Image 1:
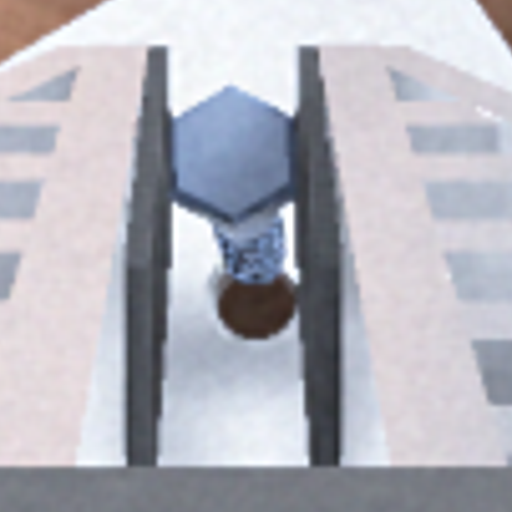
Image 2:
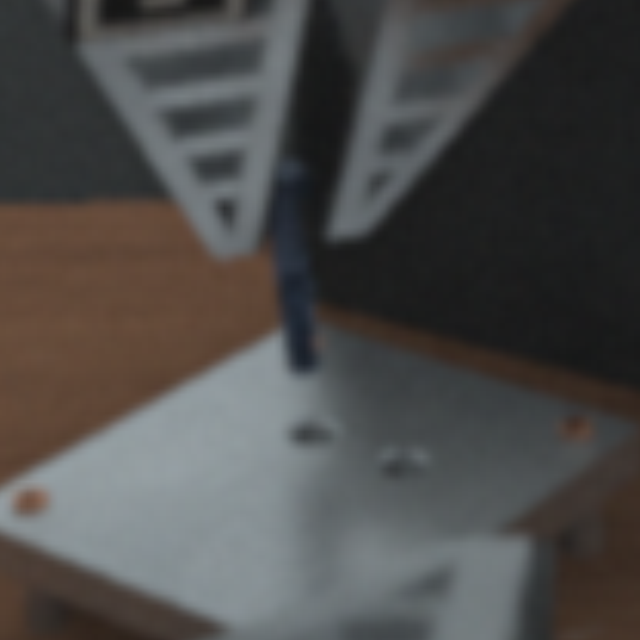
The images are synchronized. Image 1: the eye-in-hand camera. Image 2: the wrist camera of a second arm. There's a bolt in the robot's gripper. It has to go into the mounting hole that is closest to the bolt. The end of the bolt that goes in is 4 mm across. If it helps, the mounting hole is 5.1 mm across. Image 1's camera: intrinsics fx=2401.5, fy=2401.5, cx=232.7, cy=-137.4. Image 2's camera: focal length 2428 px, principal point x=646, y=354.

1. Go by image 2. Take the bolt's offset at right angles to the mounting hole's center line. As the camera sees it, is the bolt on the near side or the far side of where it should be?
the far side

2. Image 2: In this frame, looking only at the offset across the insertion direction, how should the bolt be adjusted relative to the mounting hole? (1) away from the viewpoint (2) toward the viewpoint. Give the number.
2

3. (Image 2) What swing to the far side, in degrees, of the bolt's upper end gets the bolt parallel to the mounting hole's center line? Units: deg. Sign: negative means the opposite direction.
1

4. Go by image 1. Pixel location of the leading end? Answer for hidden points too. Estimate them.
x=254, y=252

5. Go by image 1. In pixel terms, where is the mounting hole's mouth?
x=256, y=296

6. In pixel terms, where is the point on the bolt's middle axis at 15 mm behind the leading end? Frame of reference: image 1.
x=241, y=196

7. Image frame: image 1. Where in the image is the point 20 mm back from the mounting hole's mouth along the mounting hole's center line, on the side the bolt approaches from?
x=252, y=229

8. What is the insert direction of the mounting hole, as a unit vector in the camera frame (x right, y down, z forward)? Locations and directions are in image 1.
[0.02, 0.35, 0.94]

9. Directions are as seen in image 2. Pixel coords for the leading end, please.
x=304, y=368

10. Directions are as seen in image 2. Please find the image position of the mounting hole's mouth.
x=312, y=432

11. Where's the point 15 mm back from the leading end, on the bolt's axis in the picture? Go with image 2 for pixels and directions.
x=288, y=250

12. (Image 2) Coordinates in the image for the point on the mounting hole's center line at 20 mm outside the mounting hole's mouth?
x=297, y=276

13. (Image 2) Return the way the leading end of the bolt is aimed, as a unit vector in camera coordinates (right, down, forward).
[0.05, 0.88, 0.47]

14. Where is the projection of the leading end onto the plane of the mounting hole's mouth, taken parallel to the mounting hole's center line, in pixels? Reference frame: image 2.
x=309, y=427

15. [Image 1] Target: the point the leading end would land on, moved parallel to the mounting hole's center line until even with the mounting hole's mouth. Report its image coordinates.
x=255, y=277

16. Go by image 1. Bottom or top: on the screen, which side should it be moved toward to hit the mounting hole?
bottom

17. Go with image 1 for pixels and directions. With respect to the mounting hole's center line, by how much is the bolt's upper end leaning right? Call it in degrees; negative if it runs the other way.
-2

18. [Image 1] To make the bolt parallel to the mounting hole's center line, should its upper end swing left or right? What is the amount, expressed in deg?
2° right
